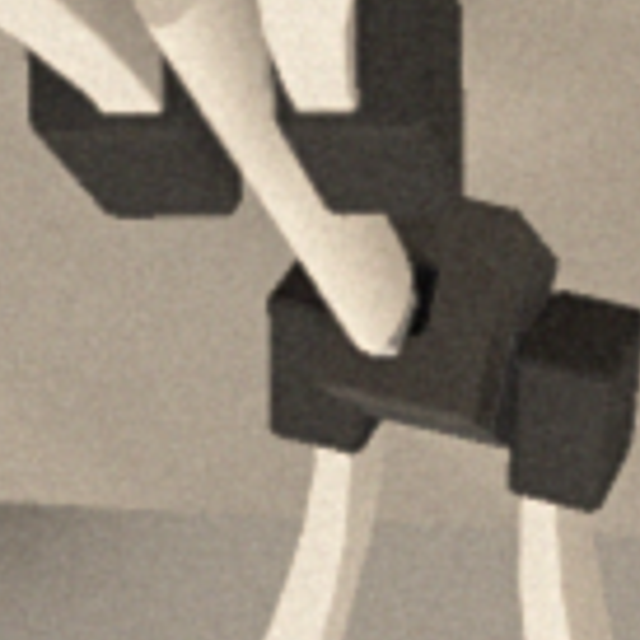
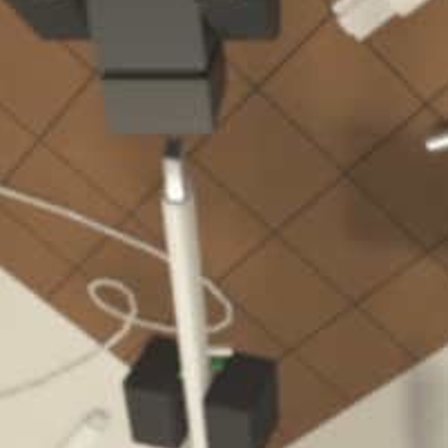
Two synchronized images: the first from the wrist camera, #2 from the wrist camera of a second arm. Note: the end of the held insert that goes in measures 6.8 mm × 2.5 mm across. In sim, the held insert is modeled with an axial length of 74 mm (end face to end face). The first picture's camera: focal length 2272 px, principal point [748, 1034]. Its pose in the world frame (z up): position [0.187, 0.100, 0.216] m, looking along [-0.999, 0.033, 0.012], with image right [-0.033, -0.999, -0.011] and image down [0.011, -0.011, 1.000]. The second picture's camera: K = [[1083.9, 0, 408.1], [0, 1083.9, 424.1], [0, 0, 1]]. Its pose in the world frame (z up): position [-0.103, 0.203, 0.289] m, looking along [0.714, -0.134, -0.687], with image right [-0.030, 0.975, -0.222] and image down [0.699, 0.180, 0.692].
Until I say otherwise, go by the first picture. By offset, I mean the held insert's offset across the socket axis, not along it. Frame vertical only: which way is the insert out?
Toward the bottom

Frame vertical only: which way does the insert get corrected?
Toward the top
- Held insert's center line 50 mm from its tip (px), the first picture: [270, 108]

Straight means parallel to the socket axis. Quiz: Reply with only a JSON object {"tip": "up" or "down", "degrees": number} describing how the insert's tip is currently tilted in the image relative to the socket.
{"tip": "down", "degrees": 6}

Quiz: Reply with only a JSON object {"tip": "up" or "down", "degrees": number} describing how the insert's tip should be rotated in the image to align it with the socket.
{"tip": "up", "degrees": 6}
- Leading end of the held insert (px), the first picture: [393, 322]
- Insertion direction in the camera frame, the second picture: [0.01, -0.78, -0.62]
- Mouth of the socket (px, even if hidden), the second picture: [171, 109]

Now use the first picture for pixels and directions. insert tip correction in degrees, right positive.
4
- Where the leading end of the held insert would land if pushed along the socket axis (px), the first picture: [406, 332]
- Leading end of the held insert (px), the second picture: [172, 149]
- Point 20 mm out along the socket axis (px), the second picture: [187, 229]
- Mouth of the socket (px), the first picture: [415, 296]
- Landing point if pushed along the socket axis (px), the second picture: [168, 118]
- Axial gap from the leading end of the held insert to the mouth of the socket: 0.005 m
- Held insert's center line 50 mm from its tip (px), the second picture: [199, 390]
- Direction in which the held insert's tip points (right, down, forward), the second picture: [0.06, -0.71, -0.71]
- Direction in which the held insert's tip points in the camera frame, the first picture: [0.01, -0.03, 1.00]

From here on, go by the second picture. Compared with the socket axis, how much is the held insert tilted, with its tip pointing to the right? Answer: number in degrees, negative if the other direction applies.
1
